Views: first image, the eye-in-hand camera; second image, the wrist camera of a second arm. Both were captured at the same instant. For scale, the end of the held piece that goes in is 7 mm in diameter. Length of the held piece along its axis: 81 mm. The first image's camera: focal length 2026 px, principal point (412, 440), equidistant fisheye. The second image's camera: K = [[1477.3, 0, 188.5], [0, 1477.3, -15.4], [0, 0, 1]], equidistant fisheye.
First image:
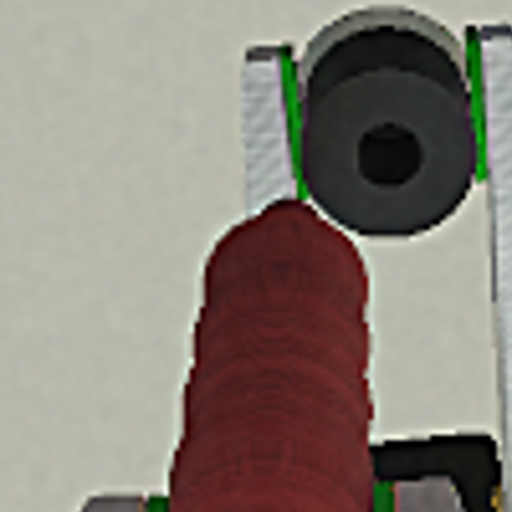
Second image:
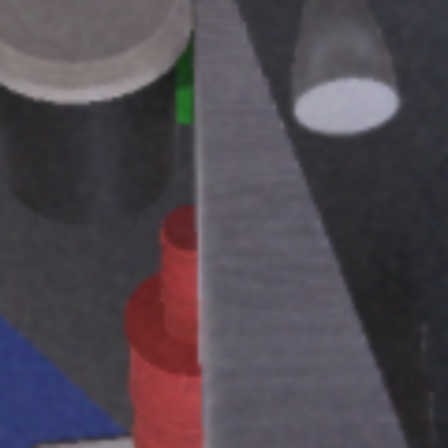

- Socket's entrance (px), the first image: (388, 155)
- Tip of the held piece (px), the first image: (289, 227)
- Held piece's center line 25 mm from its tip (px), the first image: (283, 317)
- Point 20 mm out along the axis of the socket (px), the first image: (392, 218)
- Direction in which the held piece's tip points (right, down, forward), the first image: [-0.03, -0.44, 0.90]
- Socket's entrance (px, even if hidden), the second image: (89, 155)
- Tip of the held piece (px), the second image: (192, 228)
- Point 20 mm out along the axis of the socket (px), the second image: (99, 265)
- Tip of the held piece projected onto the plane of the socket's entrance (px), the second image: (192, 186)
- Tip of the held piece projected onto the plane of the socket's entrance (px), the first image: (291, 204)

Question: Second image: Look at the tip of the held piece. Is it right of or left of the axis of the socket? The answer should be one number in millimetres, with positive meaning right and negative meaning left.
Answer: +10.9

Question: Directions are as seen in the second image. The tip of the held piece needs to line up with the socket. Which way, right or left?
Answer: Left

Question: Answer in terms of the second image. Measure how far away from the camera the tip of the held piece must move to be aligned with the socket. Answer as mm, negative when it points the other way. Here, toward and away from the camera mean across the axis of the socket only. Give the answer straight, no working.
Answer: +5.0

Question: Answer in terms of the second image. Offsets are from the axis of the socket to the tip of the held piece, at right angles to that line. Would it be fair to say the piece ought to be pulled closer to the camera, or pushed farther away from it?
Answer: pushed

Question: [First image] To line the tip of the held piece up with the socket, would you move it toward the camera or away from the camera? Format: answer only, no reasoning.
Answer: Toward

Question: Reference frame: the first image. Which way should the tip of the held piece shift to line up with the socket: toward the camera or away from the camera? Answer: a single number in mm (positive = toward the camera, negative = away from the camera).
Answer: +5.7
